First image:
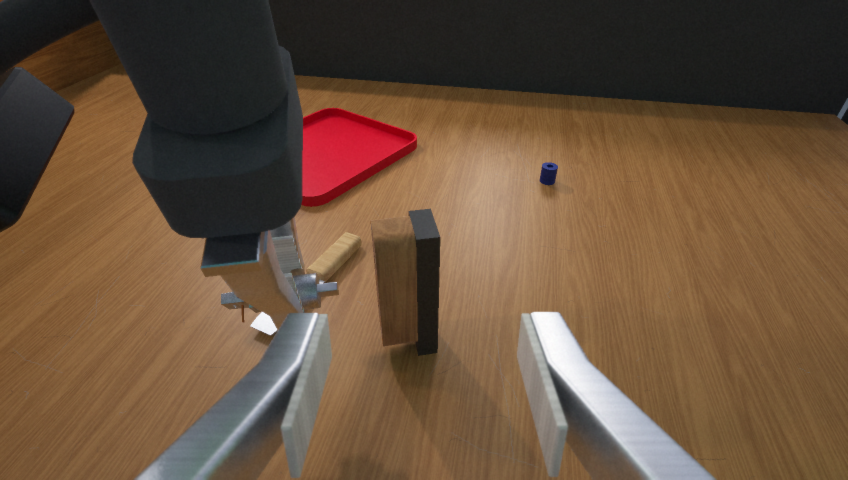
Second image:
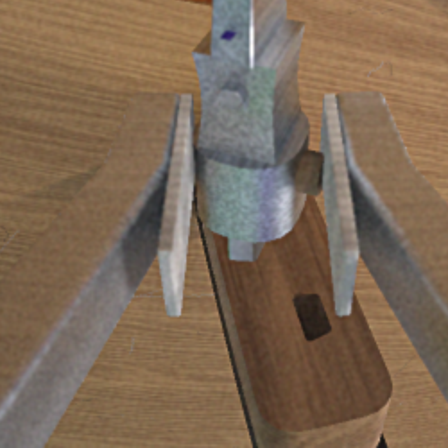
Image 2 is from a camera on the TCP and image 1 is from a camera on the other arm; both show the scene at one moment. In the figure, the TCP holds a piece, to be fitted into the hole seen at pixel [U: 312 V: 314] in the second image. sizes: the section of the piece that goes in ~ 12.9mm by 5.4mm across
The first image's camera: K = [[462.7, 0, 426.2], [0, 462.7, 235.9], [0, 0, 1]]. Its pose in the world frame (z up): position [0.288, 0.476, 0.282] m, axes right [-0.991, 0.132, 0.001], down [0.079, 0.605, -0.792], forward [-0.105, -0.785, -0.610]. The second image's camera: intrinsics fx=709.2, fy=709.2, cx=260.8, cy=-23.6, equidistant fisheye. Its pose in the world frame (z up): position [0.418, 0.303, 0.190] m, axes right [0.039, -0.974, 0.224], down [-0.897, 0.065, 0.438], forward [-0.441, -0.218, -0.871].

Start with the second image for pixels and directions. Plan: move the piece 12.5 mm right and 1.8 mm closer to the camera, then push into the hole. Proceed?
No. Turn the piece 33° counterclockwise, as seen from its back end. Then make that move, and push it straight in.
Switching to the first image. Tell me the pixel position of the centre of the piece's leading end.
(337, 288)
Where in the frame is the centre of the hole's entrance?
(374, 263)
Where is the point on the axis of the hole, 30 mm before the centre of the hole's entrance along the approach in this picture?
(323, 269)
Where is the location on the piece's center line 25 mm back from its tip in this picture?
(293, 293)
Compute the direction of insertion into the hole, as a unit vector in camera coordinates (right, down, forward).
[0.98, -0.11, 0.15]
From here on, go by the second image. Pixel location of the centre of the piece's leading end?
(252, 240)
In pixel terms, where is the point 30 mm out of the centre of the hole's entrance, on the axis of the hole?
(317, 223)
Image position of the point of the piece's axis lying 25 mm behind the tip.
(251, 145)
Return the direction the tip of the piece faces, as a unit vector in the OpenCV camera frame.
[0.00, 0.90, 0.44]
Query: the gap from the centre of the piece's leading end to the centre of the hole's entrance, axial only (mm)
22.7
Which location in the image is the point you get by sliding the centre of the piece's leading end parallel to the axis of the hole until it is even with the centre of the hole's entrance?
(254, 307)
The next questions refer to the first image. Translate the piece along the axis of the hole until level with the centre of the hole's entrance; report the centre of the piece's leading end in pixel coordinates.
(377, 283)
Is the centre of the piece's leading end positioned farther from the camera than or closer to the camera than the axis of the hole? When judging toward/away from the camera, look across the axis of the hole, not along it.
closer
